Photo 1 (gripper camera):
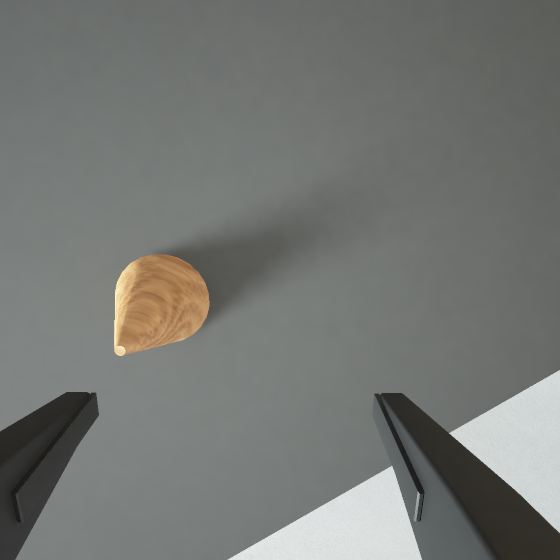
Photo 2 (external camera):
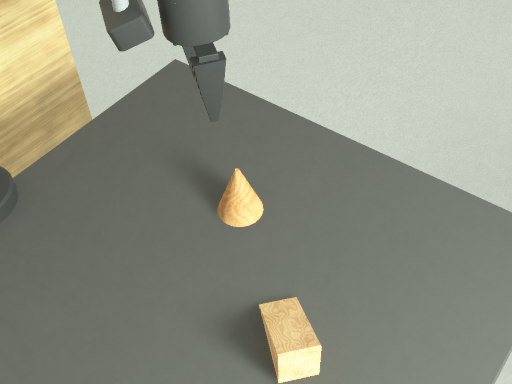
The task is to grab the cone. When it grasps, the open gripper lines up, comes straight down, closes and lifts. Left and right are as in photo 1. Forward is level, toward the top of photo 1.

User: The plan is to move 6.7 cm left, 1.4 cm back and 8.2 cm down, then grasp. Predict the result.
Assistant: It's held firmly, and lifts cleanly.

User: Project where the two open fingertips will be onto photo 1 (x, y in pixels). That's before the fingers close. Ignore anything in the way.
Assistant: [25, 326] and [173, 327]
